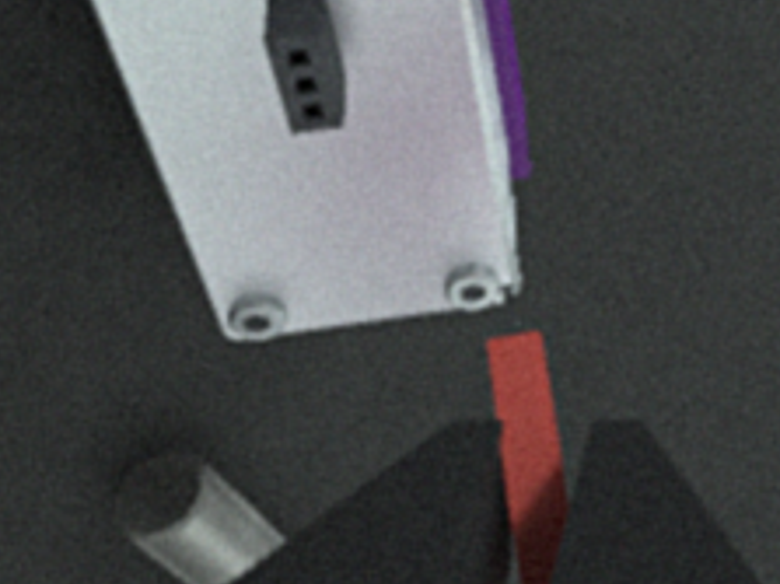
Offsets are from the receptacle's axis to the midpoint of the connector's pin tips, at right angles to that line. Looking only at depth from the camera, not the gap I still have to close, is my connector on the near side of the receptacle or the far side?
It's on the far side.
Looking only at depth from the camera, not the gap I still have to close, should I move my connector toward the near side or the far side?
Toward the near side.
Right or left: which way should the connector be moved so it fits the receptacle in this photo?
left
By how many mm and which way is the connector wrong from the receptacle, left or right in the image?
18.7 mm right
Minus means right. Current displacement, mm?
-18.7 mm
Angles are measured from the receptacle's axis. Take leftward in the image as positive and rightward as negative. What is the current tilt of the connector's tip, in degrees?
3°
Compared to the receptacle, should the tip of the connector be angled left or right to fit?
Right.
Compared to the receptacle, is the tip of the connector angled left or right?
Left.
